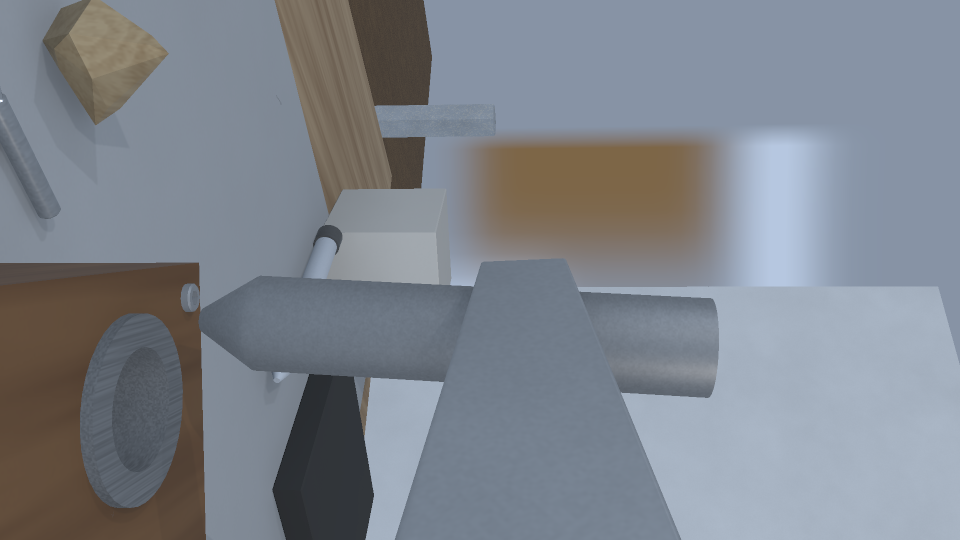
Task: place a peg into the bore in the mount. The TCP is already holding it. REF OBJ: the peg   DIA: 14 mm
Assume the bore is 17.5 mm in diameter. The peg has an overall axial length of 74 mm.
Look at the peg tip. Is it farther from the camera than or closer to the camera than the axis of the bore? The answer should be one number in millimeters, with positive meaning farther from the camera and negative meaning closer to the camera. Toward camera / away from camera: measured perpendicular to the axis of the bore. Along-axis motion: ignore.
5.3
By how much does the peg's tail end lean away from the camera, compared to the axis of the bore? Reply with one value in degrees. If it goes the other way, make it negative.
-1
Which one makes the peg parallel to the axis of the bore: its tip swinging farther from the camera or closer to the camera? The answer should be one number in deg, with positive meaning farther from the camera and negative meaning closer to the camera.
-1
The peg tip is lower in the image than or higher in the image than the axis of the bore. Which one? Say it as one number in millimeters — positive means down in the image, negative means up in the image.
-12.9
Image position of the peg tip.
(203, 319)
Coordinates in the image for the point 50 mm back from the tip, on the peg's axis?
(540, 338)
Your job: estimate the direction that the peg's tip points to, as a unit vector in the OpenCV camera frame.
[-1.00, -0.05, 0.09]
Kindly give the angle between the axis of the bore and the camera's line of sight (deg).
65°
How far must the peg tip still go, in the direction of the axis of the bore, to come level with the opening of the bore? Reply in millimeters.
6.1 mm
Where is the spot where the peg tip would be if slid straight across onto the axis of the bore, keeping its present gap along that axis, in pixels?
(185, 409)
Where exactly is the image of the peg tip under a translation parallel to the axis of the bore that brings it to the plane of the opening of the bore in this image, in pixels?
(163, 319)
